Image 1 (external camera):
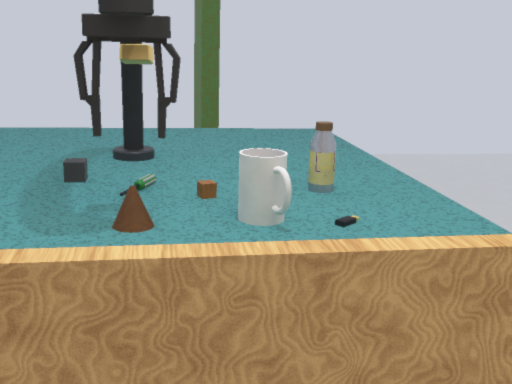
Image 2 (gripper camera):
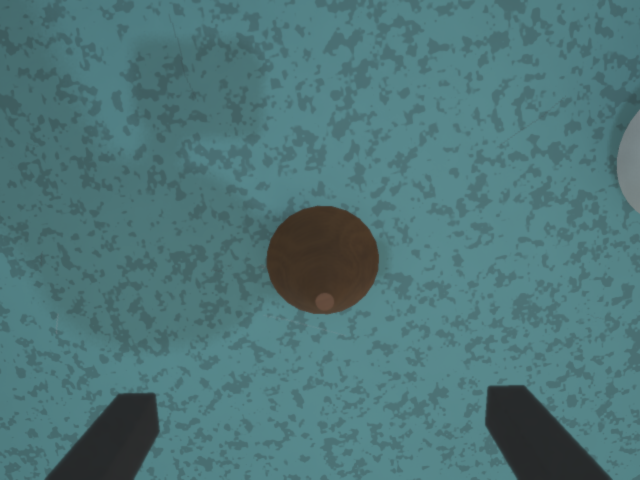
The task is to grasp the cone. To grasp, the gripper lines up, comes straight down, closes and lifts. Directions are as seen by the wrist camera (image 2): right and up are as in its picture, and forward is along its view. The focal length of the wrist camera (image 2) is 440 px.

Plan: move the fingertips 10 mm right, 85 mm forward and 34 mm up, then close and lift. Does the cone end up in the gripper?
No.

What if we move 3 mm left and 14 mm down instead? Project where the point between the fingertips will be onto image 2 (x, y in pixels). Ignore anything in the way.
(307, 467)

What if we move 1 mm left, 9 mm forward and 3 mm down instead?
(318, 406)
